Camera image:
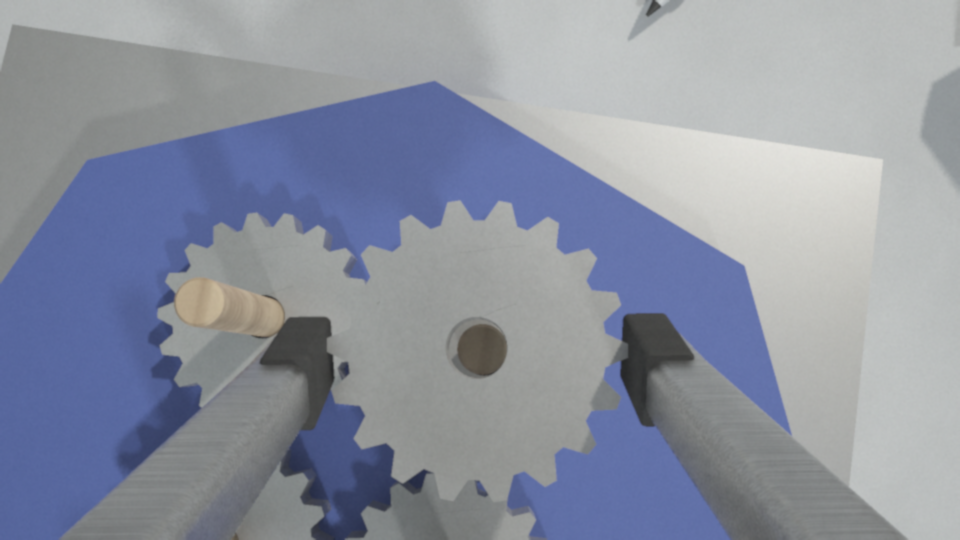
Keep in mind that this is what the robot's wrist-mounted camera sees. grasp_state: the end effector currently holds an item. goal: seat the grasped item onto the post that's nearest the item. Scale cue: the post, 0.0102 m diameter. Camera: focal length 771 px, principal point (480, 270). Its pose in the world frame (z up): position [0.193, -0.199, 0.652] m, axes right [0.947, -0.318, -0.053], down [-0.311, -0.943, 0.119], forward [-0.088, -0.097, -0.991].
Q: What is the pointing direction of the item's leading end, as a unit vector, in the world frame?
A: [-0.10, -0.22, -0.97]

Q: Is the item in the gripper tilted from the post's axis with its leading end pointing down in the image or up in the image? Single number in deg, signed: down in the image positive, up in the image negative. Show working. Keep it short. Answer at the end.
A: Leading end at (478, 348)
10 mm back along its center line: (476, 347)
If it were straight, that would be at (477, 347)
The difference has a component of 0.5 px down in the image
At about 5.48 px/mm, that's 0.5 / 5.48 = 0.1 mm
Its rear end leans asin(0.1 / 10) = 1° that way, so its leading end points up in the image
Answer: -1

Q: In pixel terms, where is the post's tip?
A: (482, 349)

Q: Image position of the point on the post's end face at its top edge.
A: (482, 326)

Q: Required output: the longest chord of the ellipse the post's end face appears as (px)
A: 45

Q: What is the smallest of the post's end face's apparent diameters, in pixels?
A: 44

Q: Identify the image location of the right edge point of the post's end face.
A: (504, 349)

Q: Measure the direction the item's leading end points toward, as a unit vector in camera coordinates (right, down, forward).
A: [0.03, 0.12, 0.99]

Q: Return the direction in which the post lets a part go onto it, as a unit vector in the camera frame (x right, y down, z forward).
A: [0.01, 0.13, 0.99]

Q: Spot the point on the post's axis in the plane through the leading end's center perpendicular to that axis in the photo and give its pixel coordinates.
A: (482, 348)

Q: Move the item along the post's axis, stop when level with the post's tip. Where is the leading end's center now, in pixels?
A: (478, 349)
